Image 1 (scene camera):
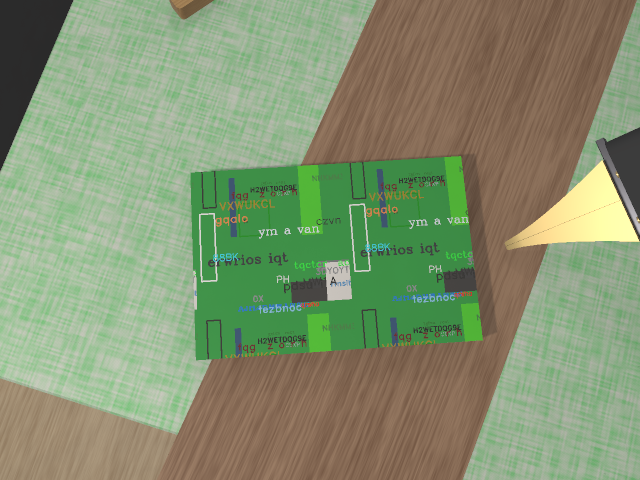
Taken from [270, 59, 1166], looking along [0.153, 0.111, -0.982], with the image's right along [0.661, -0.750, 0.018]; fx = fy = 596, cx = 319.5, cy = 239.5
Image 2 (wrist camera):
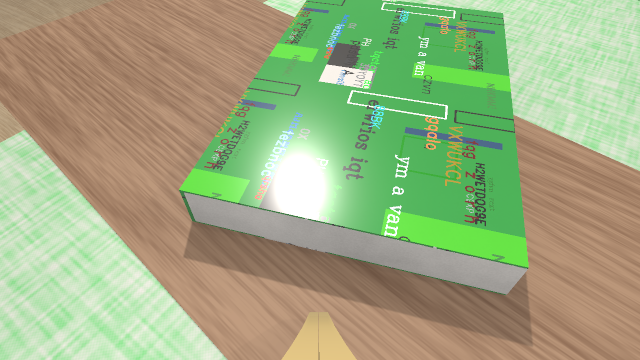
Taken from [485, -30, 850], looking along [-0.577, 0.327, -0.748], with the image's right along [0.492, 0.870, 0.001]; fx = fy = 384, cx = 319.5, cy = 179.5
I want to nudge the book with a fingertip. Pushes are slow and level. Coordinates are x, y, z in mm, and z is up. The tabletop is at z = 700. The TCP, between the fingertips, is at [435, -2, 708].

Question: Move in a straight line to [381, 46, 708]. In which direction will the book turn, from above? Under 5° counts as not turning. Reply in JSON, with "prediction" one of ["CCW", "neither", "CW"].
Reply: {"prediction": "neither"}

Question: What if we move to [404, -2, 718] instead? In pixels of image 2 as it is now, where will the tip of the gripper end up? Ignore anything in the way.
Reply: [281, 241]
